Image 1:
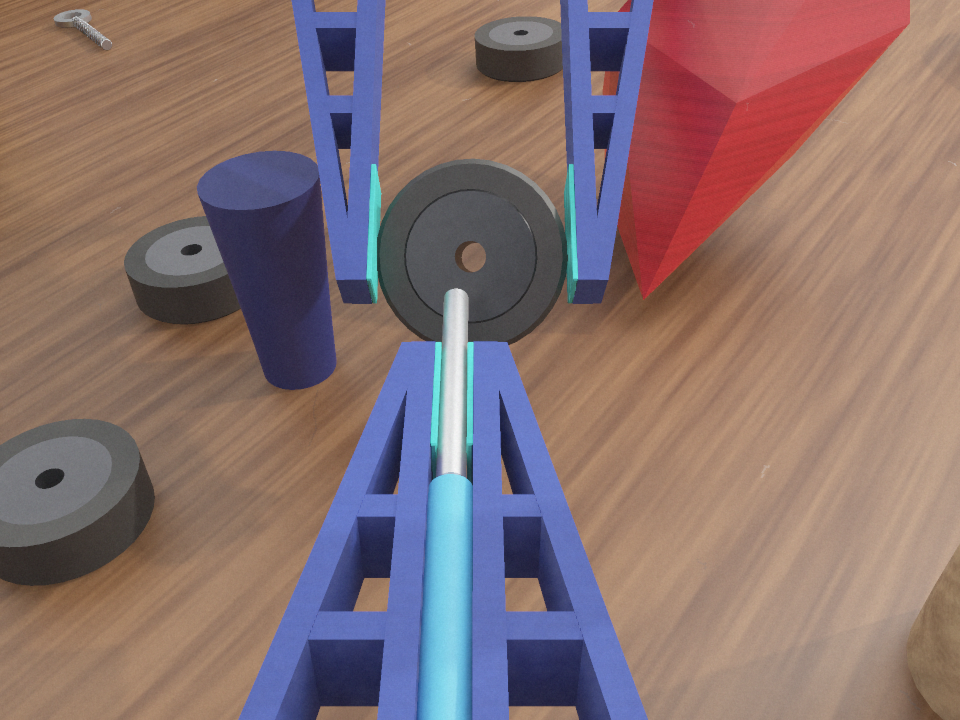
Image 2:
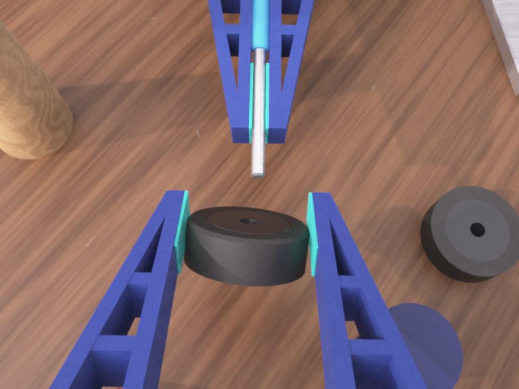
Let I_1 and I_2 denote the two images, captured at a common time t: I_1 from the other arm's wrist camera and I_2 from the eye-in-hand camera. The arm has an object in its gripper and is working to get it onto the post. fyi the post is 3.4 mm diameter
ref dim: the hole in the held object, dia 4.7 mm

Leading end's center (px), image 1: (470, 256)
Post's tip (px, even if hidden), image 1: (456, 296)
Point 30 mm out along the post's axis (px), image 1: (459, 192)
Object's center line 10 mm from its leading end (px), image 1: (476, 257)
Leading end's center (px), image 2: (249, 221)
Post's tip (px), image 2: (258, 177)
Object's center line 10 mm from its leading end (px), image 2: (244, 261)
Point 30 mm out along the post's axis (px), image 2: (255, 302)
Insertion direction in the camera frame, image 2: [0.02, -0.93, 0.35]
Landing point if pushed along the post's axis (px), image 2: (250, 177)
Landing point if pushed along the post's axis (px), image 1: (469, 299)
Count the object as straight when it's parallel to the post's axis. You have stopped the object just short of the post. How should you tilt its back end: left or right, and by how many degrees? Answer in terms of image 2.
Right, 5°
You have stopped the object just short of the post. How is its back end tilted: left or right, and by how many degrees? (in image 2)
Left, 5°
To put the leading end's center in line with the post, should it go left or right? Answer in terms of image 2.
Right
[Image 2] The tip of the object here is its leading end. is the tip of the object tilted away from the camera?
no
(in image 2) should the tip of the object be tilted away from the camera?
yes
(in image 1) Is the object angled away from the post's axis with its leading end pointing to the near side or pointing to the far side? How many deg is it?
Near side, 33 degrees
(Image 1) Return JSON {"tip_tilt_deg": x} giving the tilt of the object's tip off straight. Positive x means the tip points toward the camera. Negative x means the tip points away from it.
{"tip_tilt_deg": 33}
